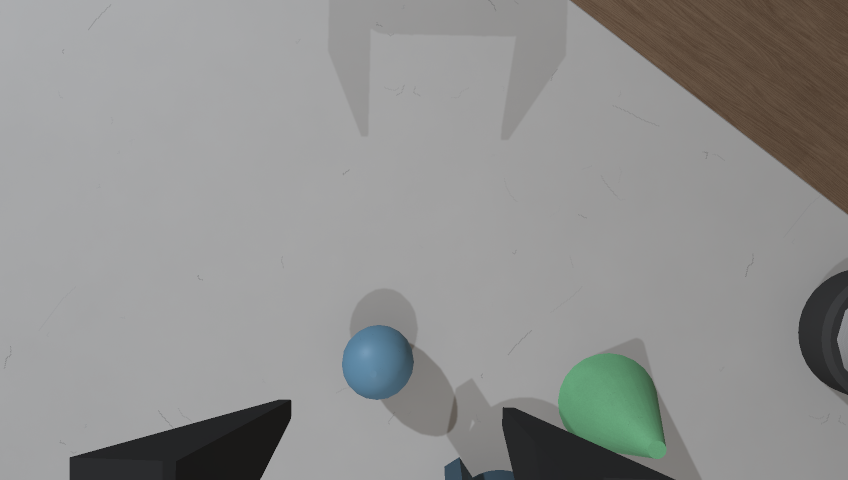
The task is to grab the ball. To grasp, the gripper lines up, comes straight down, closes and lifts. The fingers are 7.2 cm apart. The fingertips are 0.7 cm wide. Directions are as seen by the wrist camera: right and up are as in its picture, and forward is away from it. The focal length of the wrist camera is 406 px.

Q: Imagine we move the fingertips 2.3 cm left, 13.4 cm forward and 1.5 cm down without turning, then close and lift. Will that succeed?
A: Yes

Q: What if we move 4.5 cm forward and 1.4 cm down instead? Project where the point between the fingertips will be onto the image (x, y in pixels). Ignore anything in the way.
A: (403, 401)

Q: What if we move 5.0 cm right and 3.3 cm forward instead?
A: (519, 379)
